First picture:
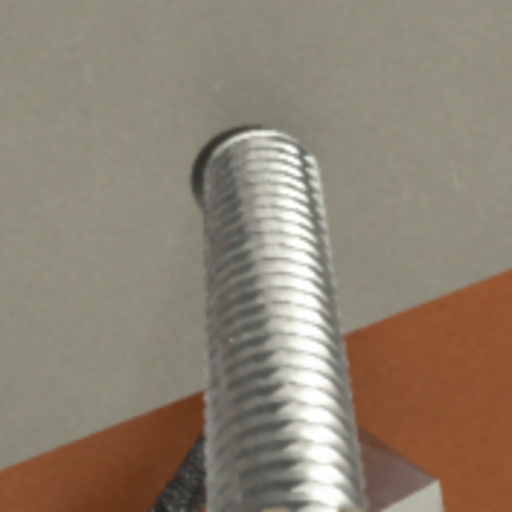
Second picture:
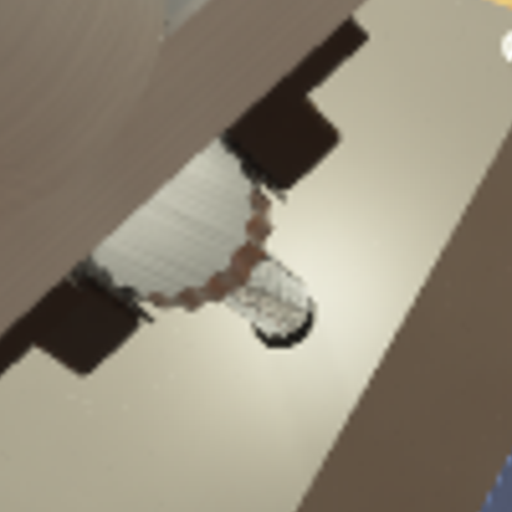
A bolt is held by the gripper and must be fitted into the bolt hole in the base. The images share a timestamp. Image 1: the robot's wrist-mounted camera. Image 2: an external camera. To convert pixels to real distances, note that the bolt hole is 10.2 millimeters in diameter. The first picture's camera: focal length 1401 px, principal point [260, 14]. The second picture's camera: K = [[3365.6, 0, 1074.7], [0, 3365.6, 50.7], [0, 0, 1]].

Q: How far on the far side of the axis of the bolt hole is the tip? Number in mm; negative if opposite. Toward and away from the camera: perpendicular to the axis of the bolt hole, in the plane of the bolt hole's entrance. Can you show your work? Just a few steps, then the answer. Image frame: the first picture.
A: The first picture: tip at [261, 175], bolt hole at [250, 179]
The second picture: tip at [280, 304], bolt hole at [283, 317]
Let g be the gap along the axis, d the offset away from the first picture's camera, and s the offset to the right in the first picture
s ≈ 0.9 mm
In the first picture it looks -0.3 mm out along the axis: 0.45 g + 0.89 d - 0.01 s = -0.3
In the second picture it looks 1.7 mm out along the axis: 0.47 g - 0.88 d - 0.07 s = 1.7
Solving: g = 1.6 mm, d = -1.1 mm
=> -1.1
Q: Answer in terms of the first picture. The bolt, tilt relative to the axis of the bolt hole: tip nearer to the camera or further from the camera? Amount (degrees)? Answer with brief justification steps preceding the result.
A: If it were straight, the bolt would be seen about 27° from end-on
It's seen about 35° from end-on
Its tail end leans 35 - 27 = 8° further from the camera, so its tip points nearer to the camera
=> 8° nearer
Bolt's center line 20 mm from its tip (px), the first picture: [273, 334]
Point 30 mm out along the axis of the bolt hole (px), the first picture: [265, 388]
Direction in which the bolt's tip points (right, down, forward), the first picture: [-0.04, -0.47, 0.88]
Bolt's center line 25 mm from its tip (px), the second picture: [232, 265]
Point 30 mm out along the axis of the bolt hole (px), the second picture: [210, 251]
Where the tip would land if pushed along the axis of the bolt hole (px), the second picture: [283, 308]
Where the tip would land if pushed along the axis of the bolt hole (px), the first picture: [260, 166]
